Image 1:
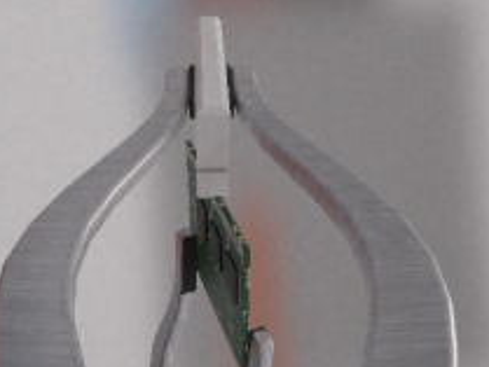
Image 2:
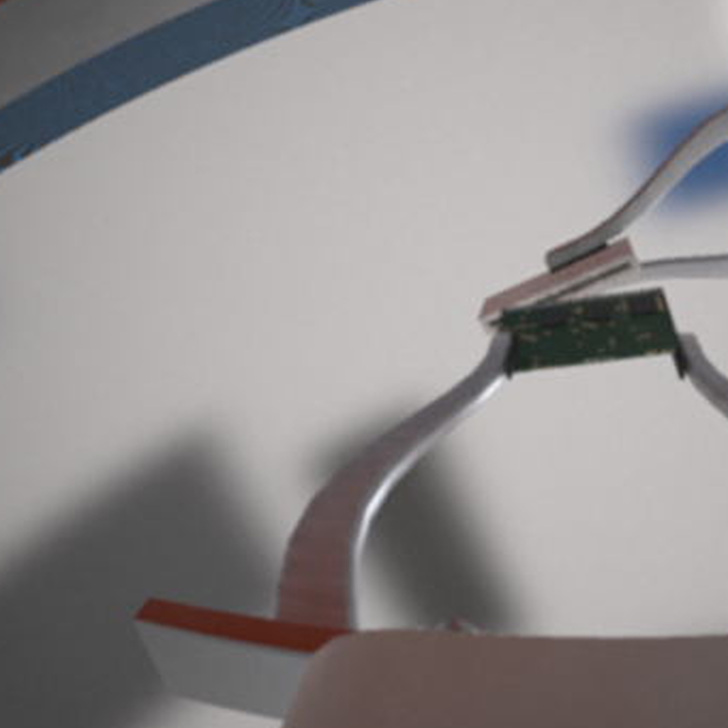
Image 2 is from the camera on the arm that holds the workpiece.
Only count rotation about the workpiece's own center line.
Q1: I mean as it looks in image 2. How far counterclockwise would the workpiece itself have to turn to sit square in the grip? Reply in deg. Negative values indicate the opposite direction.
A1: -8
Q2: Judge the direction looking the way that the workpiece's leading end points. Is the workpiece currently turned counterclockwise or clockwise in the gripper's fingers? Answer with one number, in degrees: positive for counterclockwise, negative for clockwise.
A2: 8
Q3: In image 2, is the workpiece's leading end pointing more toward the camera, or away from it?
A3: away
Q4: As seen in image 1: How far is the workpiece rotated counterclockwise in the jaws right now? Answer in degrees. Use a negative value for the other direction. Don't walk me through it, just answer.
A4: -8
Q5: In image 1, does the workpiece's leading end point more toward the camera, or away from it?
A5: toward
